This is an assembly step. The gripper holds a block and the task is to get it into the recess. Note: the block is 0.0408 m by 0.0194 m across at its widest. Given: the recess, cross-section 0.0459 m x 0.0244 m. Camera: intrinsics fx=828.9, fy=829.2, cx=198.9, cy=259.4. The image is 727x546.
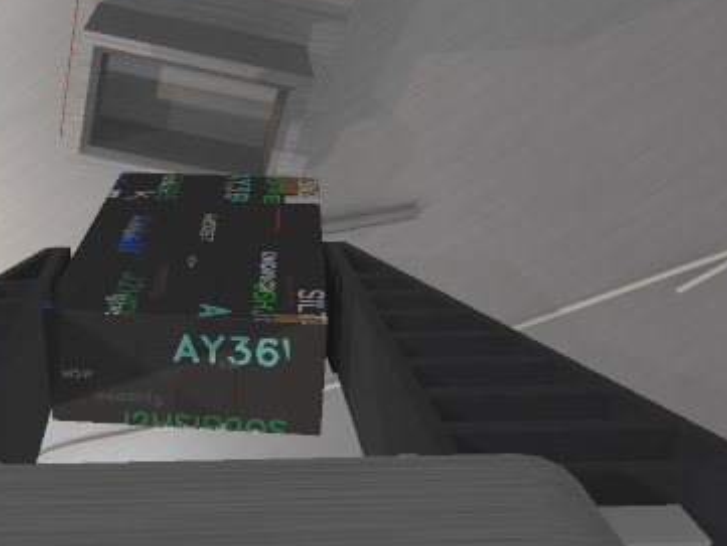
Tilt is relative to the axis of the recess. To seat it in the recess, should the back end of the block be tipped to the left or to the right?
right
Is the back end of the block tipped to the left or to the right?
left
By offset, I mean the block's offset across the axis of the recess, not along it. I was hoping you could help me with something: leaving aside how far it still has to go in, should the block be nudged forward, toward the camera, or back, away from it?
forward
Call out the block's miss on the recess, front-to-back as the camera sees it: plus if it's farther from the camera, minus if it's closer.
+6.6 mm
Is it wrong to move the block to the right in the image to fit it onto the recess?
Yes
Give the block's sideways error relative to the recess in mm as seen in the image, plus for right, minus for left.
+9.3 mm
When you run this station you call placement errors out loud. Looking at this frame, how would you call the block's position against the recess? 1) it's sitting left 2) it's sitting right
2
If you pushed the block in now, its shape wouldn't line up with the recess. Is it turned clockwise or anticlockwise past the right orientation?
It's turned anticlockwise past it.
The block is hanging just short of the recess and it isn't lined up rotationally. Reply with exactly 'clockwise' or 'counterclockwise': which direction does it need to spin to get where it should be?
clockwise
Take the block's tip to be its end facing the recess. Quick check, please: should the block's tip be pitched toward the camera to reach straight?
Yes
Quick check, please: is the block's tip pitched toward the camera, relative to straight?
No
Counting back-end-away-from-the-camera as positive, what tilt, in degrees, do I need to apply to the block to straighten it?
5.1 degrees
